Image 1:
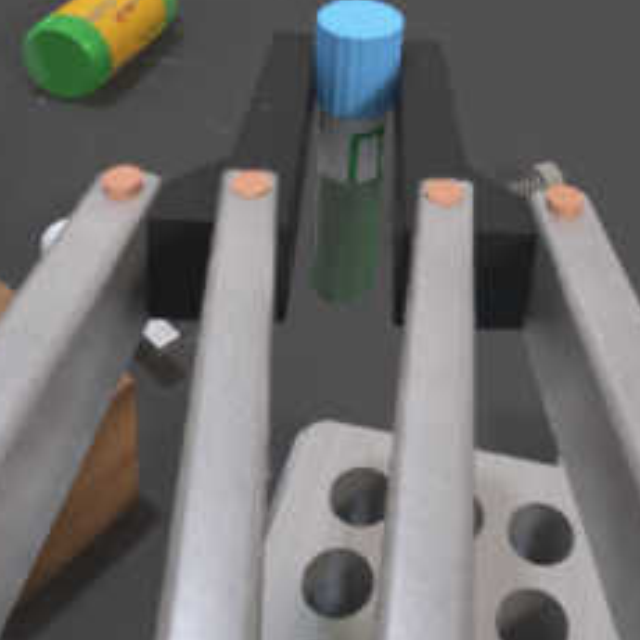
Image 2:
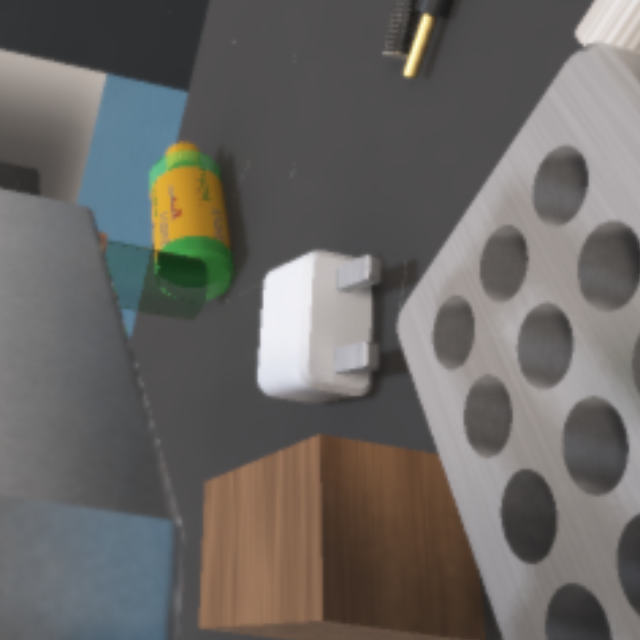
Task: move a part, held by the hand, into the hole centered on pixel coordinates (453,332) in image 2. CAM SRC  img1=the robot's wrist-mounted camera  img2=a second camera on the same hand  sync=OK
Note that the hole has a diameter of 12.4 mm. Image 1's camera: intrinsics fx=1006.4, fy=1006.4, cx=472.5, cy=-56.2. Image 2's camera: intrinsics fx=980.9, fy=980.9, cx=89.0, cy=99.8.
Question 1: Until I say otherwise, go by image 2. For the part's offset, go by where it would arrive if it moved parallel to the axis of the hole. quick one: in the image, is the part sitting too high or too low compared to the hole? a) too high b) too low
b
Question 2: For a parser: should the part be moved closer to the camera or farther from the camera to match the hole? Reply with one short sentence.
It should be moved closer to the camera.
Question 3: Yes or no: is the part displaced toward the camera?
No
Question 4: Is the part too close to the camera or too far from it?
Too far
